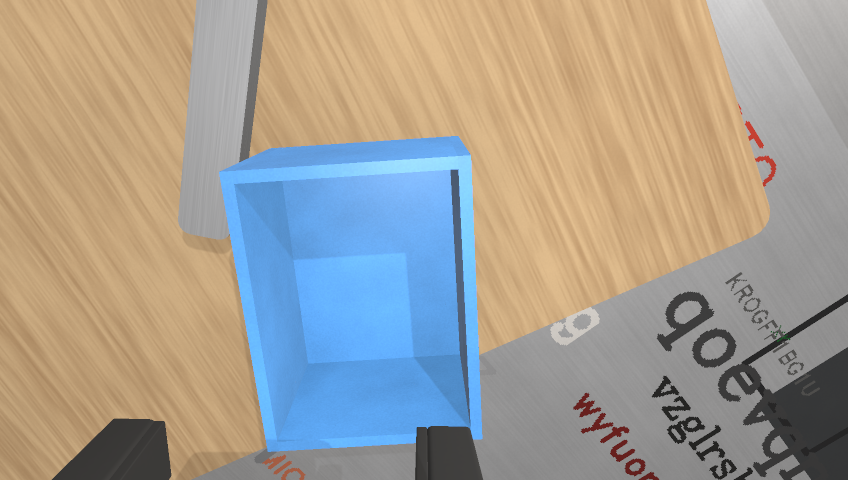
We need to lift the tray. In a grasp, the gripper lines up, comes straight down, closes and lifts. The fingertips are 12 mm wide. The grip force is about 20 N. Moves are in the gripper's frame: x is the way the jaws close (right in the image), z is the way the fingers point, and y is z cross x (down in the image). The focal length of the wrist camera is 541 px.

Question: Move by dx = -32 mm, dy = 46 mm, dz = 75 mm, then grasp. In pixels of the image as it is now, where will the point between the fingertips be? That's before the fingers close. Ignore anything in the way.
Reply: (254, 417)

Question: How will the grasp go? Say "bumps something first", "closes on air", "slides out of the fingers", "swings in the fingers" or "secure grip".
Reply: closes on air

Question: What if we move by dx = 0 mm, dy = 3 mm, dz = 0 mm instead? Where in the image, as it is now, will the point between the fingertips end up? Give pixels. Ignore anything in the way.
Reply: (293, 463)

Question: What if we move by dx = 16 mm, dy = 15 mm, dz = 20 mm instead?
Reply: (384, 451)
